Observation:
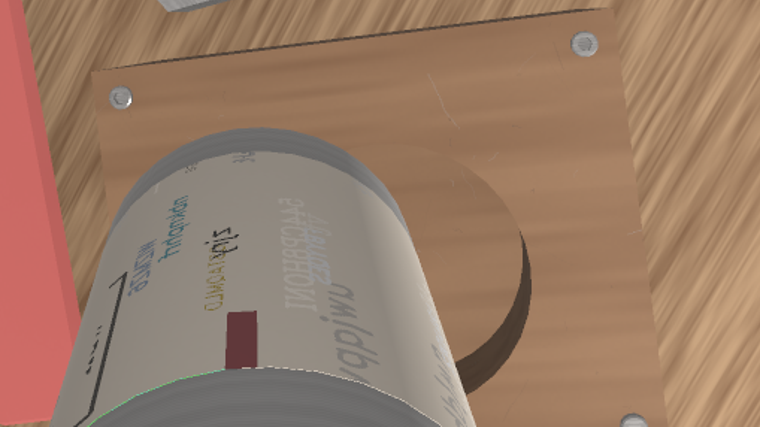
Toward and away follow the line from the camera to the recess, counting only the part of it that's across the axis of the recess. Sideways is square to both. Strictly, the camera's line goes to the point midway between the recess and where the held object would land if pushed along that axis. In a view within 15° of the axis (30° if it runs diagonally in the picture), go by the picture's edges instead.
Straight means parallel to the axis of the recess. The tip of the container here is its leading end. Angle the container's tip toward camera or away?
away
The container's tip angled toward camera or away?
toward
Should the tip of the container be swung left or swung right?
It should be swung right.
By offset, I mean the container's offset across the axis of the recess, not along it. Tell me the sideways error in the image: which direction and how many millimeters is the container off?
Left, 20.5 mm
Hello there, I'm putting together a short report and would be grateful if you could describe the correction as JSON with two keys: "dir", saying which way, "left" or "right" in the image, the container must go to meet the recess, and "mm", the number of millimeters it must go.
{"dir": "right", "mm": 20.5}
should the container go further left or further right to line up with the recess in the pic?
further right
